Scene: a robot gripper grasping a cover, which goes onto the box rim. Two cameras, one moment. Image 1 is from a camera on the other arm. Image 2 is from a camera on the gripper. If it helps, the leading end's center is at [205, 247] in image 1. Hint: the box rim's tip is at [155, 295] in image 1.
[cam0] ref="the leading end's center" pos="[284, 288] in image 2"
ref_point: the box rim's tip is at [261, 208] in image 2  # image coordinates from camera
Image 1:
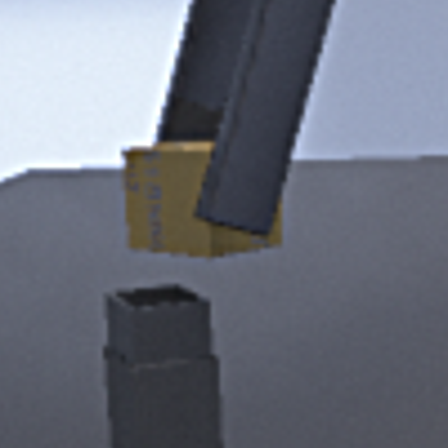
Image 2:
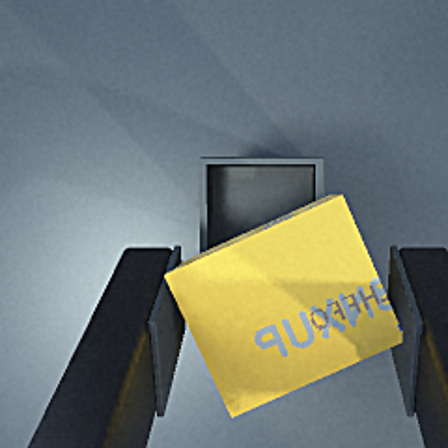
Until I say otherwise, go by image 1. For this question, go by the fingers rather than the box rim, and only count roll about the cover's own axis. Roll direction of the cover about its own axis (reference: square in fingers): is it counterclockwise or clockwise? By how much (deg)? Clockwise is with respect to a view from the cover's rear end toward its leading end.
24° counterclockwise
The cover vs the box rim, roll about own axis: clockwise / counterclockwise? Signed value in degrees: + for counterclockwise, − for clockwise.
24
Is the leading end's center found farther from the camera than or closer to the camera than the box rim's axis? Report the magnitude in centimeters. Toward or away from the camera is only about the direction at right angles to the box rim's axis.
0.9 cm farther
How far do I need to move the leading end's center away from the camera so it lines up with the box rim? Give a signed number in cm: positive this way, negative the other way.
-0.9
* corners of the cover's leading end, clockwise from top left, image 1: [128, 249], [200, 236], [282, 245], [211, 259]
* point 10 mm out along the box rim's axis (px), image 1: [153, 256]
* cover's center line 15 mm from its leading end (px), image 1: [202, 189]
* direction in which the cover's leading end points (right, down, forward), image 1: [0.04, 0.97, 0.23]
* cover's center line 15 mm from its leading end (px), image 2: [285, 298]
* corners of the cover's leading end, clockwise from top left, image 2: [183, 261], [330, 194], [383, 315], [239, 379]
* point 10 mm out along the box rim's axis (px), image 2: [259, 208]
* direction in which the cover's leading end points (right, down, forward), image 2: [-0.01, -0.13, 0.99]
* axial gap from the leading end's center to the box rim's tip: 1.0 cm
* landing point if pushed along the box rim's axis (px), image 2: [283, 282]
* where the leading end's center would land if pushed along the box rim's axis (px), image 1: [207, 286]
